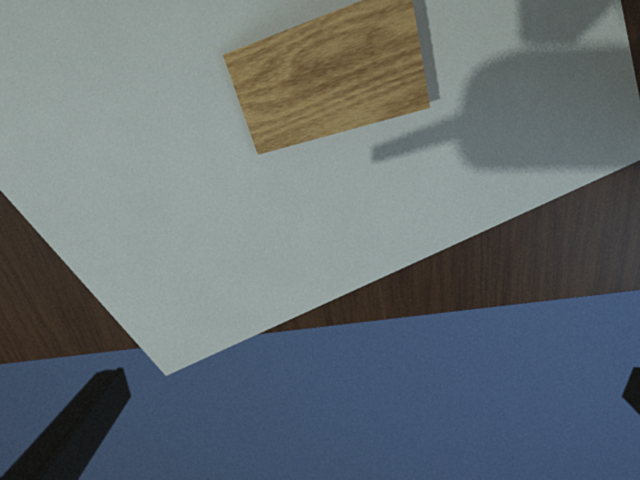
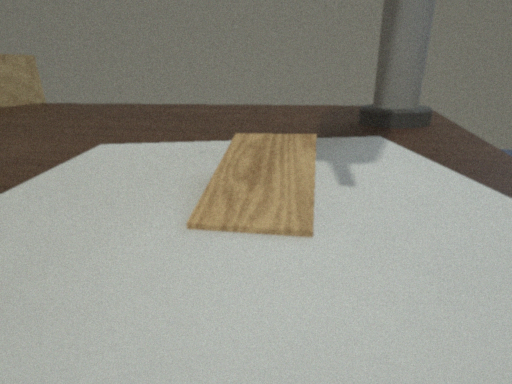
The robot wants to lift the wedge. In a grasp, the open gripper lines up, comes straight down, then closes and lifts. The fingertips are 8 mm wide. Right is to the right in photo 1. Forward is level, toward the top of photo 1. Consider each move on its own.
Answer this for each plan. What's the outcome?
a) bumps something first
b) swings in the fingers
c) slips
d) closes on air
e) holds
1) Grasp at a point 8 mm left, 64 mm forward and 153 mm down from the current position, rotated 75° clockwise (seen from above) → e
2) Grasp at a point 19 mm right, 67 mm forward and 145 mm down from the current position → c
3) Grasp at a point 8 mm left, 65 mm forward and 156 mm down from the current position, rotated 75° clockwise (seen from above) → e
